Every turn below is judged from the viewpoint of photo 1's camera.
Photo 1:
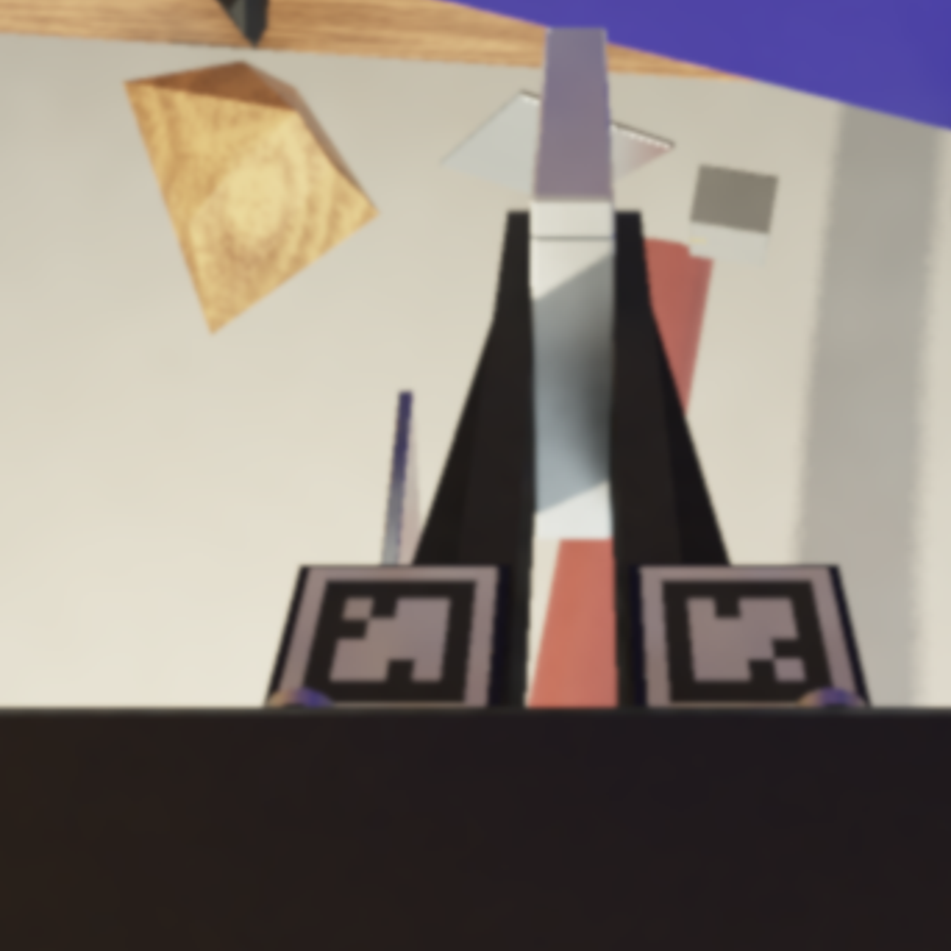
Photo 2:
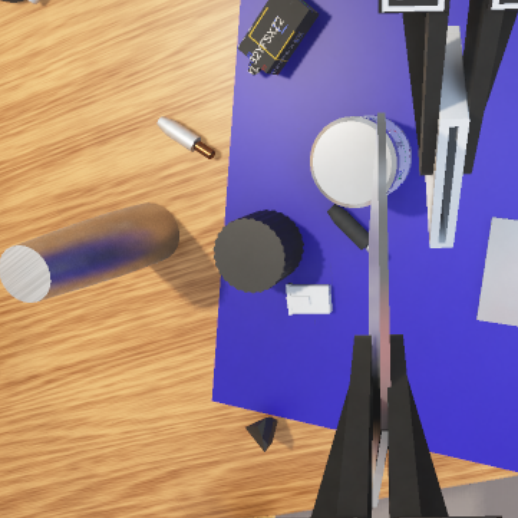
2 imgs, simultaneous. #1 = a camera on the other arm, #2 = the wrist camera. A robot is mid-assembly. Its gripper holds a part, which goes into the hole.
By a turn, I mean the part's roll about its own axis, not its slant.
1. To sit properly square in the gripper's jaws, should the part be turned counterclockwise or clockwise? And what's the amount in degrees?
Clockwise, 4 deg

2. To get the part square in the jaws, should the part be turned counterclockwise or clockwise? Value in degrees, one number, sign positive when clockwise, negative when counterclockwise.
4

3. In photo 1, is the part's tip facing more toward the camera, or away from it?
Toward
